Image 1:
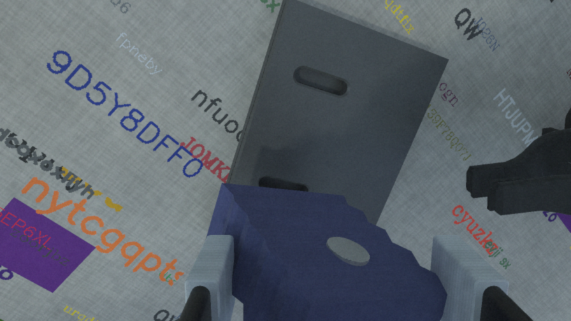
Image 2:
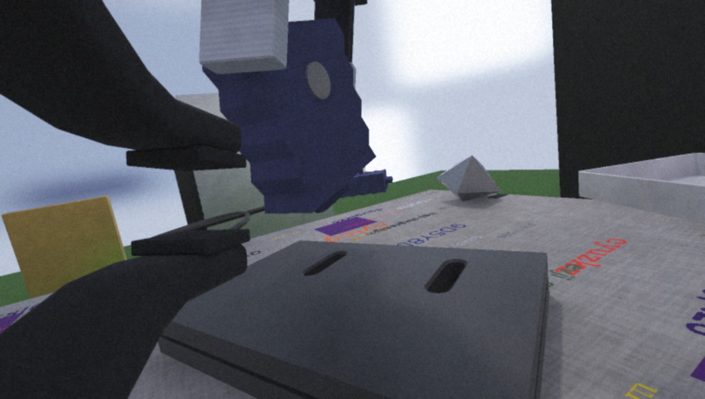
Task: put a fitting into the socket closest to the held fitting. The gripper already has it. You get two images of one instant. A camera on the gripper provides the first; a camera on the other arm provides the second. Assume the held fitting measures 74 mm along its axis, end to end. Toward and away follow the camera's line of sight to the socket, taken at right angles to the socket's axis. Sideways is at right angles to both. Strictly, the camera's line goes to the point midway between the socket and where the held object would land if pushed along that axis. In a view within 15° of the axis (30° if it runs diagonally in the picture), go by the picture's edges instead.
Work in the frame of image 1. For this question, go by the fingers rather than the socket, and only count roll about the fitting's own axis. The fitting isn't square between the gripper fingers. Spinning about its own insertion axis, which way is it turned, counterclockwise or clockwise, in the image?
clockwise
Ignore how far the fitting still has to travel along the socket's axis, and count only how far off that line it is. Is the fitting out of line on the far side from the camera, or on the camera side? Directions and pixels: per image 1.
On the camera side, 8.0 mm.
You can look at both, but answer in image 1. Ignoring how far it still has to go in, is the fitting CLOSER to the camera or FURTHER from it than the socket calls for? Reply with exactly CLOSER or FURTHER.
CLOSER
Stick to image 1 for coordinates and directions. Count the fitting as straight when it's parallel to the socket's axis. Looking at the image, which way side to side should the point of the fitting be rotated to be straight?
Right
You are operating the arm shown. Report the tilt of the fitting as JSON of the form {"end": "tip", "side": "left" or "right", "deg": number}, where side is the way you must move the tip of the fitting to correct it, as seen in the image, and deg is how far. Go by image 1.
{"end": "tip", "side": "right", "deg": 11}
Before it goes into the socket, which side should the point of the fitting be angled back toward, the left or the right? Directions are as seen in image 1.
It should be angled back toward the right.
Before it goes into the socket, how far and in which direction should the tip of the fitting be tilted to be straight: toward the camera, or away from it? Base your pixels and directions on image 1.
9° away from the camera
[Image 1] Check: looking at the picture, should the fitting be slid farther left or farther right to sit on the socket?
Farther right
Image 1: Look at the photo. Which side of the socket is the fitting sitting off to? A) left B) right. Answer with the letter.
A
